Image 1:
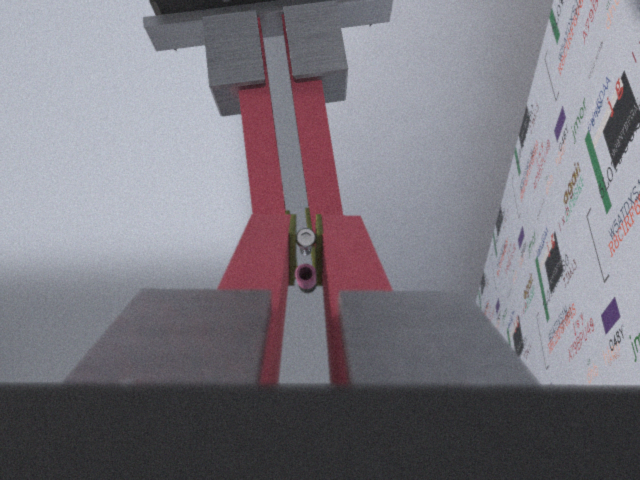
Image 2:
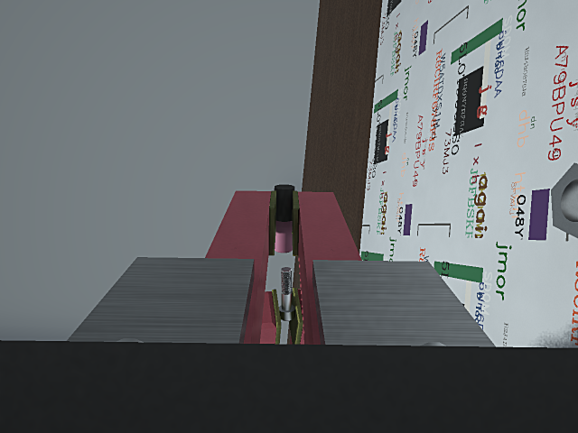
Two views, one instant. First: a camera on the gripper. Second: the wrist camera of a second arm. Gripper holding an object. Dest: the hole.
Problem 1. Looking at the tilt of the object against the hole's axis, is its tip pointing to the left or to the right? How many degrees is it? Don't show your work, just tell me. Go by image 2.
2° left
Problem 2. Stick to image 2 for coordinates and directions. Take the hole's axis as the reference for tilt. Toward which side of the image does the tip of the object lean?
Left
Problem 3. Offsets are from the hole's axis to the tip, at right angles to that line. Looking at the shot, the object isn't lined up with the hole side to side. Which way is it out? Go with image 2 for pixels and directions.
Right
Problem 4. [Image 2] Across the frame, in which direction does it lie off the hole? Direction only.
right
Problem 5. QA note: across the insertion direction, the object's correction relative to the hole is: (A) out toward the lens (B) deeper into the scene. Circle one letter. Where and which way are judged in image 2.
B
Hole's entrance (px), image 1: (305, 273)
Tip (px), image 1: (305, 250)
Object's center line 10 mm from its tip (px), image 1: (305, 244)
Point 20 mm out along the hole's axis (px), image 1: (303, 262)
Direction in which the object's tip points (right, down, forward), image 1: [-0.03, 0.22, 0.97]
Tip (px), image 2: (286, 269)
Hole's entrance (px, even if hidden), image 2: (283, 249)
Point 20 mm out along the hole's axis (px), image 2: (282, 298)
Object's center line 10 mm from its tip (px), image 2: (286, 294)
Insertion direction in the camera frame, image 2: [0.02, -0.95, -0.30]
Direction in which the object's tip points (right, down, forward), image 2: [-0.01, -0.95, -0.32]
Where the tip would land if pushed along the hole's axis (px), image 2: (286, 257)
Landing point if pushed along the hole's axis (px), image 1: (306, 253)
